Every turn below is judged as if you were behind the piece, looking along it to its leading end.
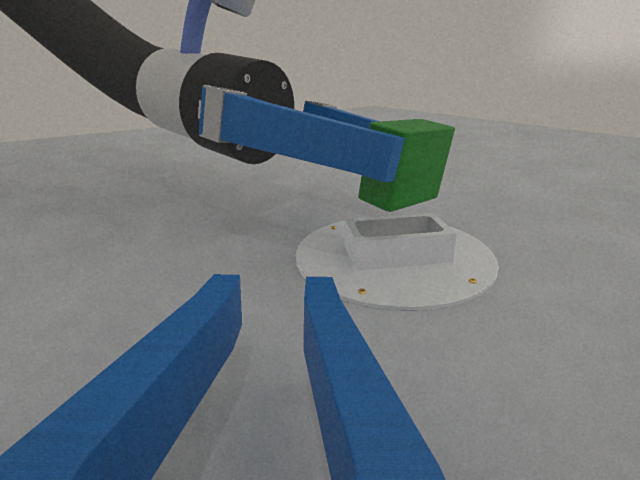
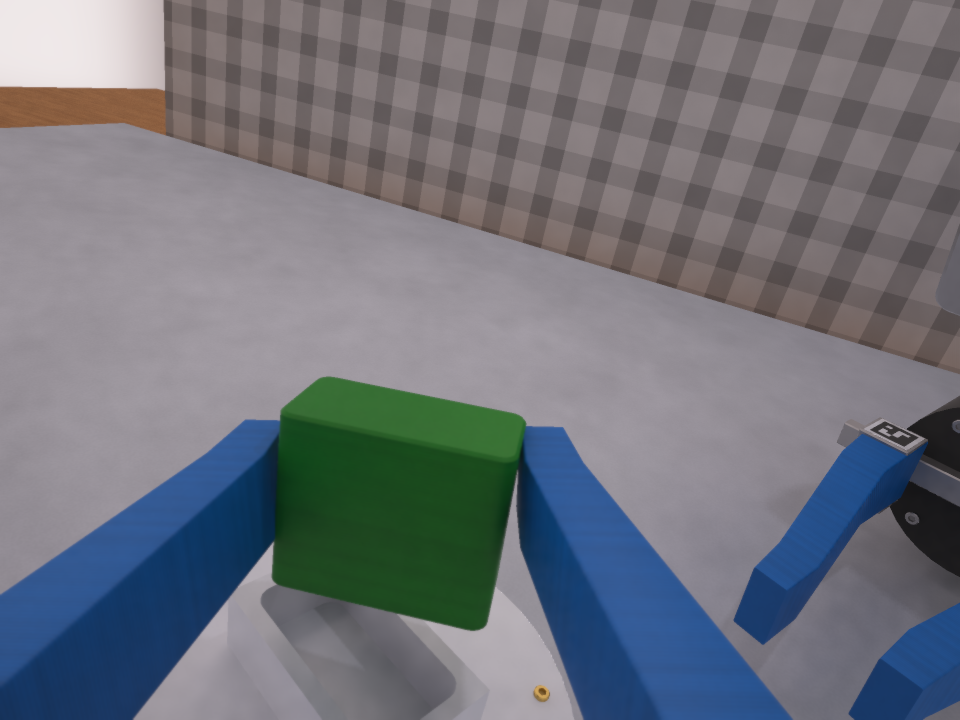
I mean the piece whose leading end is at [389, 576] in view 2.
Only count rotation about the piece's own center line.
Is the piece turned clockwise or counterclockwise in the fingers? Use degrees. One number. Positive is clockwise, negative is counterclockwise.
9

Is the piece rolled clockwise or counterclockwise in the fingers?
Clockwise
